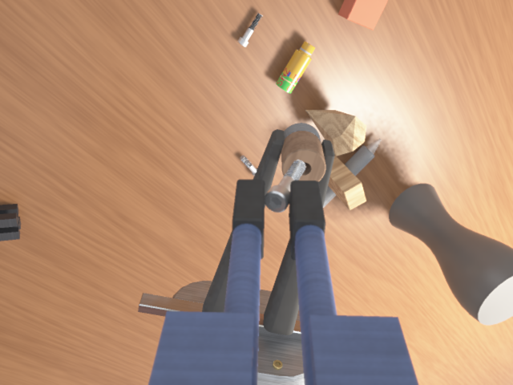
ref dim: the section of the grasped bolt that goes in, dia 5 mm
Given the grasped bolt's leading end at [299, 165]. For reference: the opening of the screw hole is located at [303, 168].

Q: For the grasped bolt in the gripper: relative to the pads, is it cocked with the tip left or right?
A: Right
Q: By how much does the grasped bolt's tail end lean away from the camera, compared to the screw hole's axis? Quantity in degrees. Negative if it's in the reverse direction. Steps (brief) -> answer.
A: Tip at [299, 165]
20 mm back along its center line: [281, 193]
If it were straight, that would be at [302, 196]
The difference has a component of 3.6 px closer to the camera
At about 2.64 px/mm, that's 3.6 / 2.64 = 1.4 mm
Its tail end leans asin(1.4 / 20) = 4° that way, so its tip points farther from the camera
So: -4
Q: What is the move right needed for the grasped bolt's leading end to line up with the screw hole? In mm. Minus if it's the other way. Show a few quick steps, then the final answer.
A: Tip at [299, 165], screw hole at [303, 168]
Gap along the axis ≈ 7.3 mm
Pushed straight in, it lands at [298, 156]
Its miss has a component of 4.2 px left
Scale that way ≈ 2.71 px/mm
Offset = 4.2 / 2.71 = 1.5 mm
So: 1.5
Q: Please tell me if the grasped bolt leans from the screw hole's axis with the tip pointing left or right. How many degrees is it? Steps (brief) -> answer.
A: Tip at [299, 165]
20 mm back along its center line: [281, 193]
If it were straight, that would be at [302, 196]
The difference has a component of 20.7 px left
At about 3.15 px/mm, that's 20.7 / 3.15 = 6.6 mm
Its tail end leans asin(6.6 / 20) = 19° that way, so its tip points right
So: 19° right
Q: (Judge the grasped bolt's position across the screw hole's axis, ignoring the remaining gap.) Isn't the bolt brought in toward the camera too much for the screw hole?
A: Yes
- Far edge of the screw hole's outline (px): [304, 175]
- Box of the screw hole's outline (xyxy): [296, 162, 311, 175]
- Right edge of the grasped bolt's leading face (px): [305, 166]
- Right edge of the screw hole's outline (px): [311, 168]
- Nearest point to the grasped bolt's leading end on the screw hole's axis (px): [305, 178]
